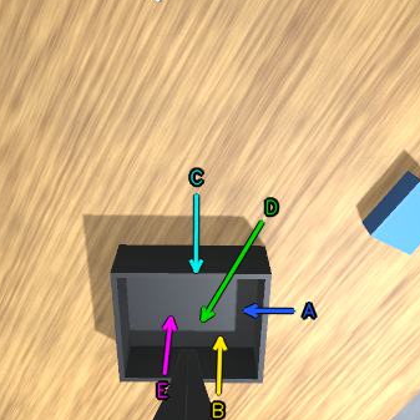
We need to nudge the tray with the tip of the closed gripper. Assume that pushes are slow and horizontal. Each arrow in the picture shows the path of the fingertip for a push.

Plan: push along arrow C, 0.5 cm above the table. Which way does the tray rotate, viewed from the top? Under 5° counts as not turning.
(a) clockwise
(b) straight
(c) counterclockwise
b
